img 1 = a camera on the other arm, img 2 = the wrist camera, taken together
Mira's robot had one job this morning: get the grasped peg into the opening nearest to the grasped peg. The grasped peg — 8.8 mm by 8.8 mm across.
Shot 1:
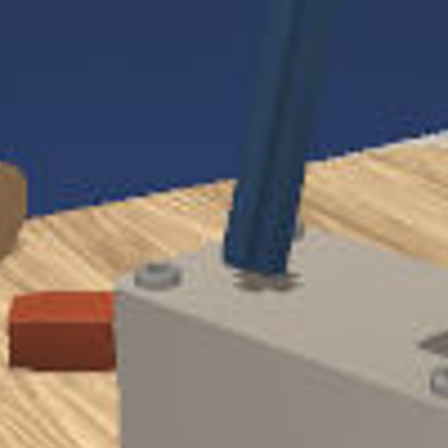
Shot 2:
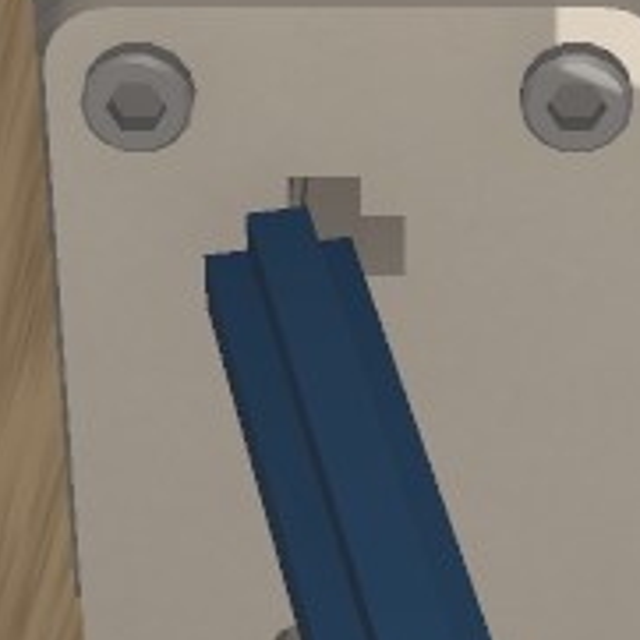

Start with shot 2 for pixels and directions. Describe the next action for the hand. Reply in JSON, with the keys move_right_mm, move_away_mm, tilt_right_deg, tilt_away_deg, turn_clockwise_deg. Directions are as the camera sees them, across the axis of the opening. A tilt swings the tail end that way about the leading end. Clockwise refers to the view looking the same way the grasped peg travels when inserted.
{"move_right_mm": 2.7, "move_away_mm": -0.2, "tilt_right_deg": -14, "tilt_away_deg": -2, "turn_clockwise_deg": 0}
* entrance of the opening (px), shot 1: (267, 280)
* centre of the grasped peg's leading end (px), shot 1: (252, 267)
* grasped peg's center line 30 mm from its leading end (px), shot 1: (294, 54)
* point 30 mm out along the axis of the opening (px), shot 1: (263, 71)
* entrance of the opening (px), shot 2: (326, 245)
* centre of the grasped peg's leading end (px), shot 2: (277, 267)
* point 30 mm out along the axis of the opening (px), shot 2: (295, 539)
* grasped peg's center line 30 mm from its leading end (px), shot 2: (378, 586)
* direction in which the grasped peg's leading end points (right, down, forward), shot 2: [-0.24, -0.50, 0.84]
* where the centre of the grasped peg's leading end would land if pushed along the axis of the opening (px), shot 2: (280, 244)
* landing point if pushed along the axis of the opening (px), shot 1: (252, 285)
